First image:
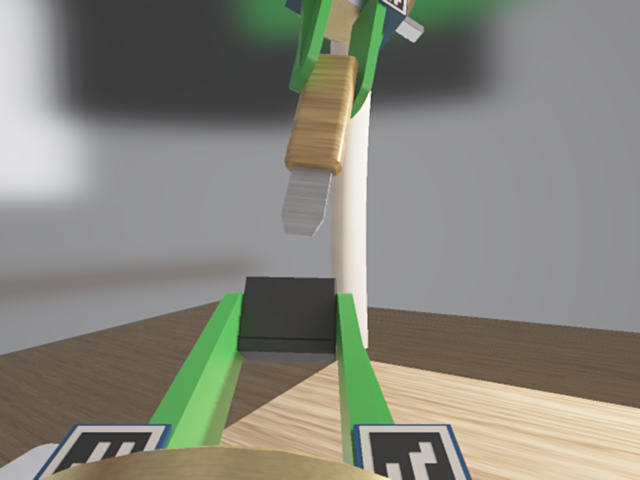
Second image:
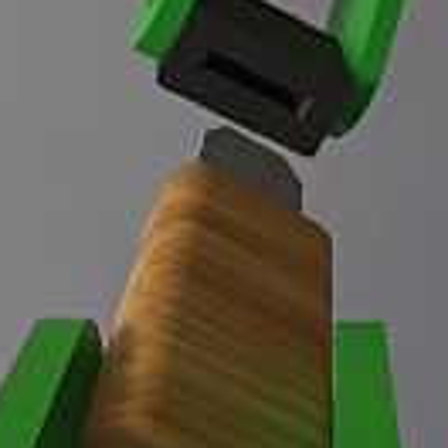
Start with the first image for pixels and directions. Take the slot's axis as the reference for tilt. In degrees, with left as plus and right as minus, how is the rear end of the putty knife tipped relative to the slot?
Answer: -6.6°
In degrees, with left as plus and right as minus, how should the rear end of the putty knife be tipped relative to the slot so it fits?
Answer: +6.6°
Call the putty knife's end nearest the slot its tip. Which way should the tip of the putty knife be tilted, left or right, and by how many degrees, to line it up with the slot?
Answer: Right, 6.6 degrees
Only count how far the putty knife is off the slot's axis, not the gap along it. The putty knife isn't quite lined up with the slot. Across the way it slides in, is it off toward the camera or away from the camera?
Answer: away
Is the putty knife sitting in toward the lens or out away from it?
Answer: out
